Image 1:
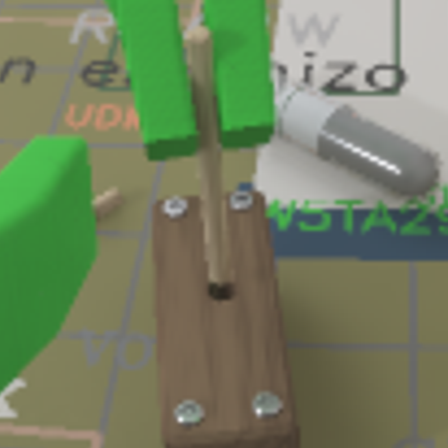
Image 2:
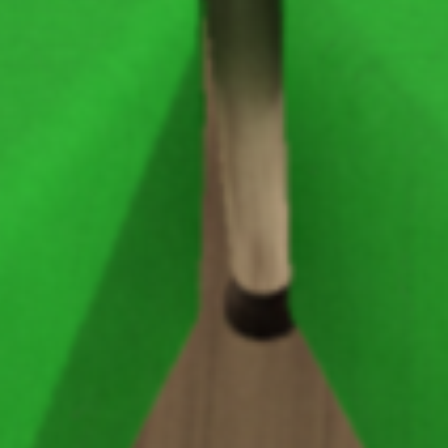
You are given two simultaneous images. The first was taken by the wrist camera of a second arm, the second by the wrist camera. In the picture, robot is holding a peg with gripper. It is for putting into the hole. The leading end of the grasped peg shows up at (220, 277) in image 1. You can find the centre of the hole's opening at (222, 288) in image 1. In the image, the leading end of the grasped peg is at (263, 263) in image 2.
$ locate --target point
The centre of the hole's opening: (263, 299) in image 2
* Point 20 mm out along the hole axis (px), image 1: (213, 219)
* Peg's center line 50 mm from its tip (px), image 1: (201, 67)
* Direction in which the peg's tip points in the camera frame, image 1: [-0.01, 0.84, 0.55]
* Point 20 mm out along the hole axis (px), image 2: (261, 169)
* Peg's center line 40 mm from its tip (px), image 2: (243, 4)
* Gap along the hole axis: 0.43 cm
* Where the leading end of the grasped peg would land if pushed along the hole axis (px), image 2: (263, 289)
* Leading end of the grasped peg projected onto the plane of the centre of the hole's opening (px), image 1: (222, 291)

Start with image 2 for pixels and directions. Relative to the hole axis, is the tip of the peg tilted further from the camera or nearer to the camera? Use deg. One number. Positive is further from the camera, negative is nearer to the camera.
+4

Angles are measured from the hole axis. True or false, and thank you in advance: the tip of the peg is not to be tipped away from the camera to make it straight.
True

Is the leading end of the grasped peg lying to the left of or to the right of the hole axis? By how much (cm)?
0.00 cm

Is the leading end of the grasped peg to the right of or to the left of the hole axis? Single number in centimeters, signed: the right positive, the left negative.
0.00

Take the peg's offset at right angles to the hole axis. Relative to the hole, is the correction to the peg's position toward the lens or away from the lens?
Toward the lens

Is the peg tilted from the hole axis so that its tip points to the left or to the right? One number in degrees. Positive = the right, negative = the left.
+1

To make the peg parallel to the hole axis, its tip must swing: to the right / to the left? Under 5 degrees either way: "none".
none

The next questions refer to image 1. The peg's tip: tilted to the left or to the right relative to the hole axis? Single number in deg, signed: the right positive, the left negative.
-1

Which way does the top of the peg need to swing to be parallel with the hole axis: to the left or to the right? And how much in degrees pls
Left, 1 degree
